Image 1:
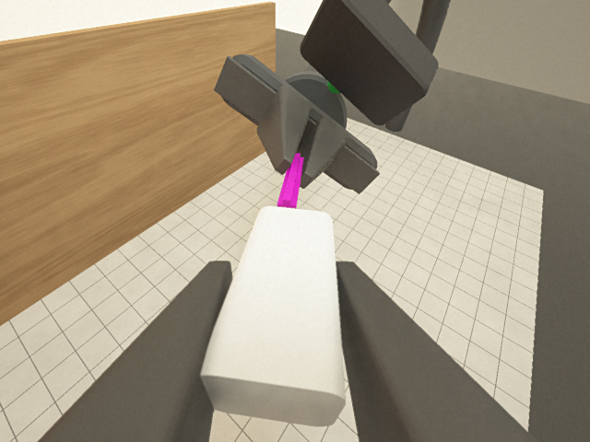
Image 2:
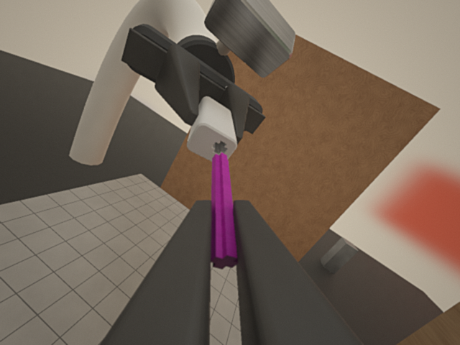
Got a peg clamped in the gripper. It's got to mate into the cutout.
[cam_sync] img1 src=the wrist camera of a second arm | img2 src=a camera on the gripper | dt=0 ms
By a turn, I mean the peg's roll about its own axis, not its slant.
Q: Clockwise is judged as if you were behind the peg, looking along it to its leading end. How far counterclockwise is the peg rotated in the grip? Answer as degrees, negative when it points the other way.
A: -31
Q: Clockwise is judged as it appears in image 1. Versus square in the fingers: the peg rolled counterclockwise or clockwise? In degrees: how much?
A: Counterclockwise, 31°
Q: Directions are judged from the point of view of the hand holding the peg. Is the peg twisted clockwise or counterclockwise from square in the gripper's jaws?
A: Clockwise
